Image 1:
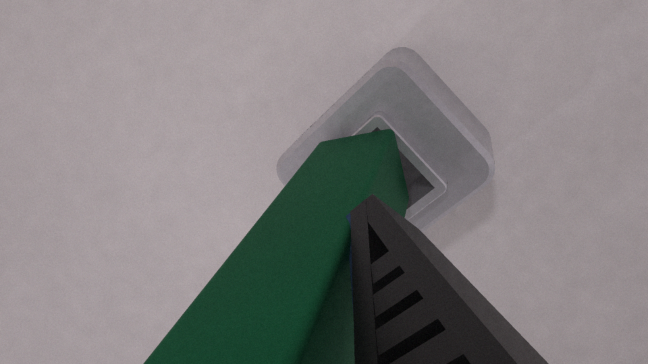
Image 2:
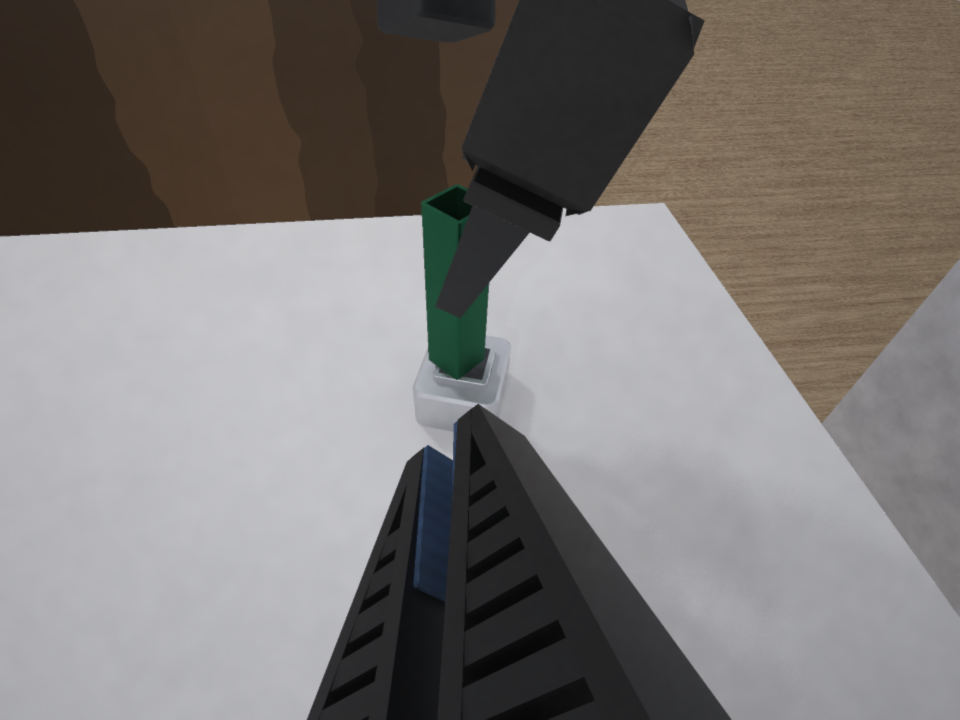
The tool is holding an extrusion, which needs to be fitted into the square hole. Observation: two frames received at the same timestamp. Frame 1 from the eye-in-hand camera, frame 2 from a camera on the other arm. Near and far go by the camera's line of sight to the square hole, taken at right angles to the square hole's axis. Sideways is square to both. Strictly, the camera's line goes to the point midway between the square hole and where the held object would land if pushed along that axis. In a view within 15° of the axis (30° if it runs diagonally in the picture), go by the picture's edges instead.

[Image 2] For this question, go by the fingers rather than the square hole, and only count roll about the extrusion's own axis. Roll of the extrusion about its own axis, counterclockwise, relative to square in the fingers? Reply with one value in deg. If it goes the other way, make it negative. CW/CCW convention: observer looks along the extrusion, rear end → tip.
-30

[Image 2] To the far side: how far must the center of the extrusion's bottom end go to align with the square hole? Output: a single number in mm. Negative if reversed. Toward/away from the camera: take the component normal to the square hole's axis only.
-0.7

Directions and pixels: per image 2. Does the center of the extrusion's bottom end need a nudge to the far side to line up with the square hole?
no

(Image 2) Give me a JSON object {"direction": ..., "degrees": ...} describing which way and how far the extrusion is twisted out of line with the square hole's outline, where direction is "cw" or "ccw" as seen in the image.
{"direction": "cw", "degrees": 30}

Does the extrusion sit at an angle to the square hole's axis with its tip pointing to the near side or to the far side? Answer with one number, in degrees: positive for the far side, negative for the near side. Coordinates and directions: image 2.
0

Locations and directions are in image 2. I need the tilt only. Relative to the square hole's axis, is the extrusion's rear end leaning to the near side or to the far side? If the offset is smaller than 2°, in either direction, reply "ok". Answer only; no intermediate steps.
ok

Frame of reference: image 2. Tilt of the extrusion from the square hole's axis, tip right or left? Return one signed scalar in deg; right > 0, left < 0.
-1

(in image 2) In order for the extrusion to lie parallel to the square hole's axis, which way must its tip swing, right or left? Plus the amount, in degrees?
right, 1°
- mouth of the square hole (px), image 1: [375, 182]
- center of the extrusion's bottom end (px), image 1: [363, 172]
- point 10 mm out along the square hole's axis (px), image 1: [369, 198]
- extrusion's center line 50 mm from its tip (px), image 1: [312, 279]
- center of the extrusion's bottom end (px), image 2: [456, 358]
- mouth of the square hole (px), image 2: [465, 360]
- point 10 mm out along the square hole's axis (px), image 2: [465, 345]
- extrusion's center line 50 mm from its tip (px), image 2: [457, 276]
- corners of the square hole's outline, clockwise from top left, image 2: [449, 342], [490, 348], [482, 380], [438, 372]
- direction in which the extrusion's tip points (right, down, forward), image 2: [-0.03, 0.68, 0.73]
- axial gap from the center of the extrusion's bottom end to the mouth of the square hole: 0.5 mm
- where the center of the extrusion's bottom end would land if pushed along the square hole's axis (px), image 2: [456, 359]
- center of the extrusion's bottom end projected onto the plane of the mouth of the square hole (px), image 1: [363, 171]

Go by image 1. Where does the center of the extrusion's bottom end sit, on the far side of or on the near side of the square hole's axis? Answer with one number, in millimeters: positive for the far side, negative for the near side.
-1.5

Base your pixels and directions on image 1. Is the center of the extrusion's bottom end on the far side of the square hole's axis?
no
